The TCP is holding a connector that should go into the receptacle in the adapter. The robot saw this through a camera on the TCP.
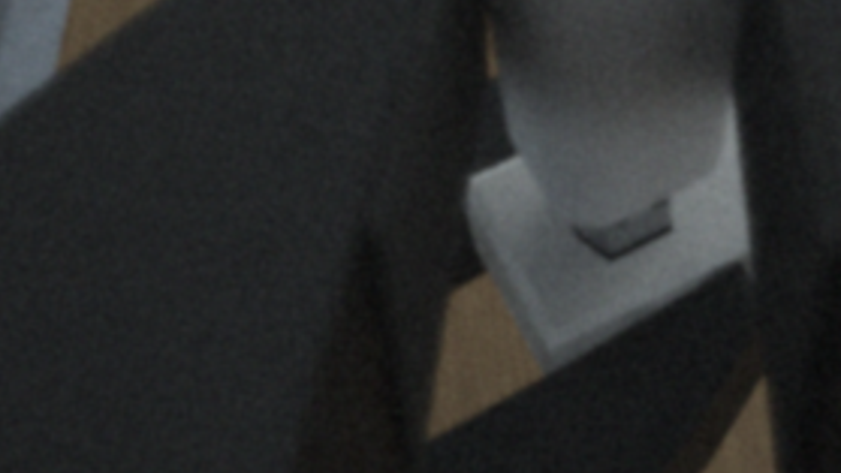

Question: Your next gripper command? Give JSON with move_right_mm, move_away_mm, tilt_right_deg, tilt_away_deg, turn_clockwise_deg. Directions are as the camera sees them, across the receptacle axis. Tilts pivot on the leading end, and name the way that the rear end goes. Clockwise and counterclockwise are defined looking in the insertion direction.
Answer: {"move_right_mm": 0.1, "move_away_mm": -0.1, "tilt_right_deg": 1, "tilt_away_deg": -1, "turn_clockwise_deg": 1}
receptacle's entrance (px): (619, 209)
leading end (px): (618, 206)
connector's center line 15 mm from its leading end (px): (615, 115)
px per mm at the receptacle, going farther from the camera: 10.8
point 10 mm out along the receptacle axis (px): (620, 155)
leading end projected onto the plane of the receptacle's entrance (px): (618, 208)
